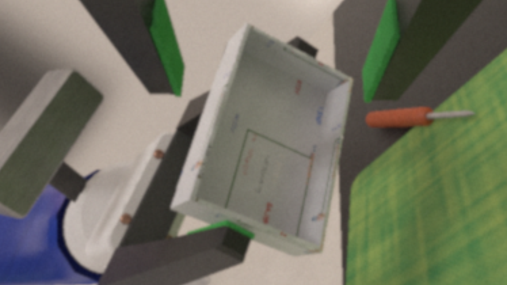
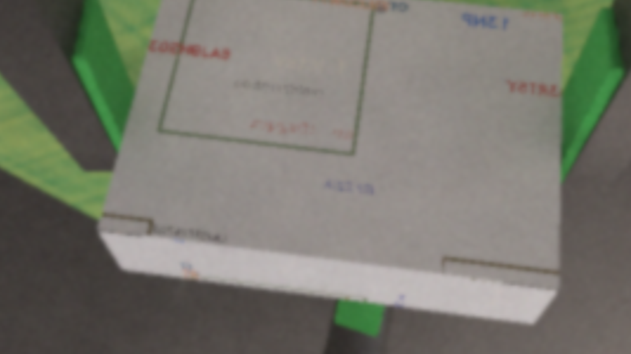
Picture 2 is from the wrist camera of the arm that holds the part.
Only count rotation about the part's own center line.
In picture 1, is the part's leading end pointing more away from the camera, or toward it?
Toward
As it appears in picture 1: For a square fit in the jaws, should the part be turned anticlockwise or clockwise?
Clockwise
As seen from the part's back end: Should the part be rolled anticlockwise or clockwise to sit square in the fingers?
Anticlockwise
